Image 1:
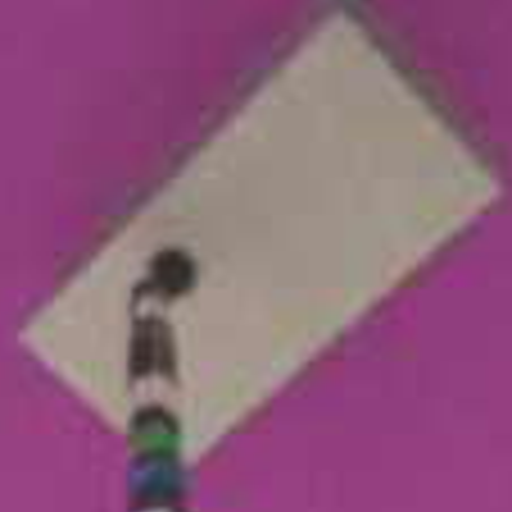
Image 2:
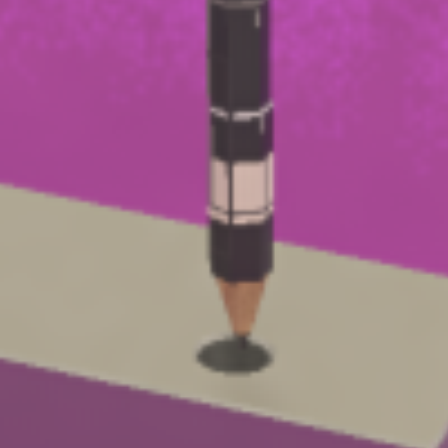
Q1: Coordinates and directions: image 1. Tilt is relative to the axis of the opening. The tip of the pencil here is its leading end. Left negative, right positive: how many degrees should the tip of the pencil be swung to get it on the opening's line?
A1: 7°

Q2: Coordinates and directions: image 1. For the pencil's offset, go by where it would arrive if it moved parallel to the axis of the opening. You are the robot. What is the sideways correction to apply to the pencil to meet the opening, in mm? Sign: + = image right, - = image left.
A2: +3.5 mm

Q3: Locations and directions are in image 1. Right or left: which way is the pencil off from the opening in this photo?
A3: It's off to the left.
